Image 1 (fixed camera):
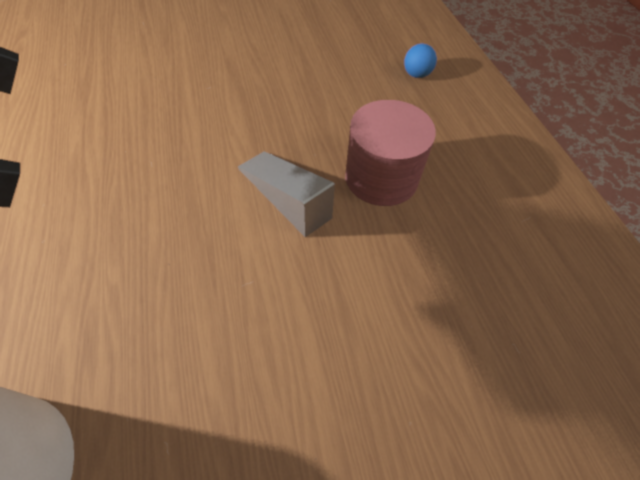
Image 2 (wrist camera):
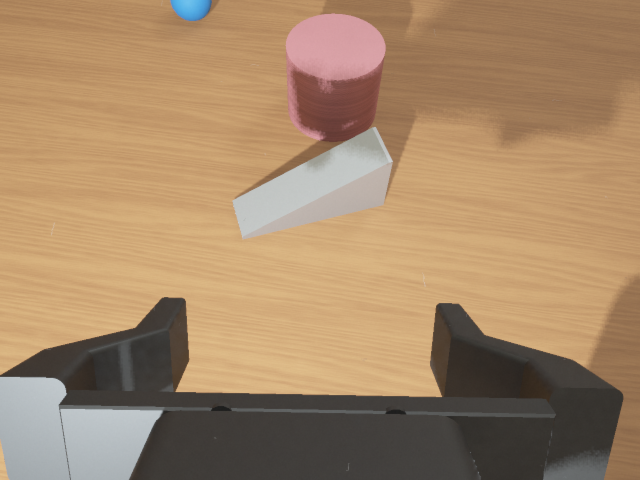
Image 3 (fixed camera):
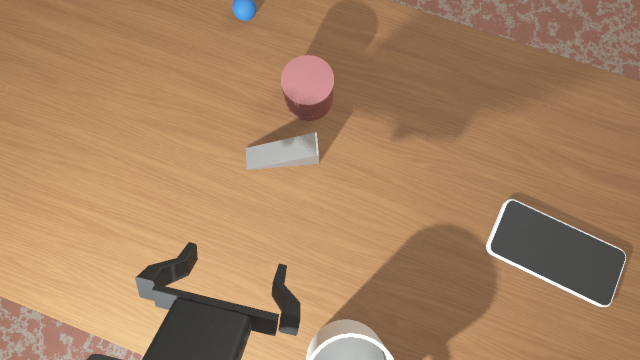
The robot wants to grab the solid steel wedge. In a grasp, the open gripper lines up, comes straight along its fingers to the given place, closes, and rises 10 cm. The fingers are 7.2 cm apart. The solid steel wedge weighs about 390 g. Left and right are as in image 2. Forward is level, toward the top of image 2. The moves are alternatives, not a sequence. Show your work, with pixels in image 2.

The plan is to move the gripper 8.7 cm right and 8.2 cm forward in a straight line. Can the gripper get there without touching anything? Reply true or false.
Path of the gripper's tip: (310, 333) to (543, 129)
Height above the table: 11.2 cm to 11.2 cm
Nothing is in the way.
Answer: true

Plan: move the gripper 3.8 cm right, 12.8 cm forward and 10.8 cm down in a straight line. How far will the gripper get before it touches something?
Path of the gripper's tip: (310, 333) to (374, 197)
Height above the table: 11.2 cm to 0.4 cm
After 15.0 cm, a finger hits the solid steel wedge at (305, 204).
Answer: About 15.0 cm

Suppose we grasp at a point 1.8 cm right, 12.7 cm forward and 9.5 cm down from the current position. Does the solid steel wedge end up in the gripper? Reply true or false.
Open fingertips: (279, 183) and (405, 186)
Their height above the table: 1.7 cm
Way in: a finger hits the solid steel wedge at (277, 203).
Answer: false

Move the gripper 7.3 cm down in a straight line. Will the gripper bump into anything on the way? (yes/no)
Path of the gripper's tip: (310, 333) to (309, 399)
Height above the table: 11.2 cm to 3.9 cm
Nothing is in the way.
Answer: no

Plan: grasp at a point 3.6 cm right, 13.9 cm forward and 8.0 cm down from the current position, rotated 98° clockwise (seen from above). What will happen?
Open fingertips: (369, 203) and (381, 106)
Their height above the table: 3.3 cm
Way in: a finger hits the cylinder at (319, 65).
Answer: A finger hits the cylinder on the way in.
